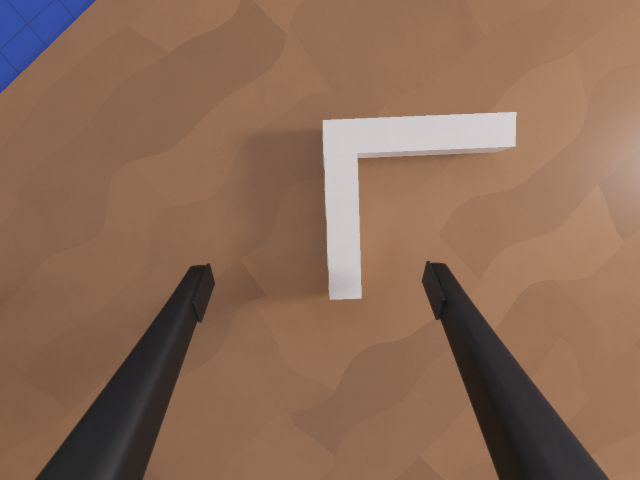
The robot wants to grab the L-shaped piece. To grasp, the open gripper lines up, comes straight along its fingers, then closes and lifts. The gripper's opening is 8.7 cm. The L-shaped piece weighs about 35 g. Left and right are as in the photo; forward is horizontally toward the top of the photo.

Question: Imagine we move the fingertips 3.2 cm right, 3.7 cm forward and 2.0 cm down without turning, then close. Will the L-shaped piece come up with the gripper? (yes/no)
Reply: yes

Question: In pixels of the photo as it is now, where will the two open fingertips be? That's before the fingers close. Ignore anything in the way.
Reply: (292, 183) and (481, 182)
